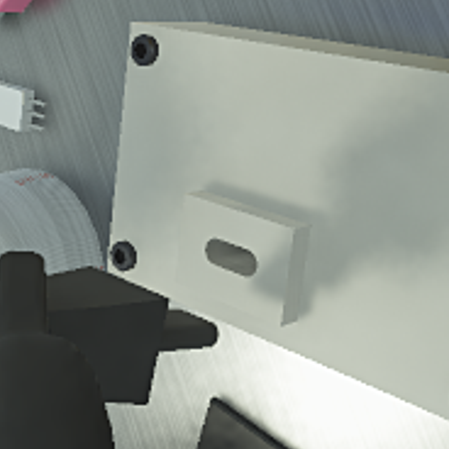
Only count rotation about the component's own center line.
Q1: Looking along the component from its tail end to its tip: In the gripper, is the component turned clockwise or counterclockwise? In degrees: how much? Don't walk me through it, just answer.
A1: Counterclockwise, 9 degrees
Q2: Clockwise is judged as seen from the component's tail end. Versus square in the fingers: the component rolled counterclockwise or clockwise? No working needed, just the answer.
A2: Counterclockwise
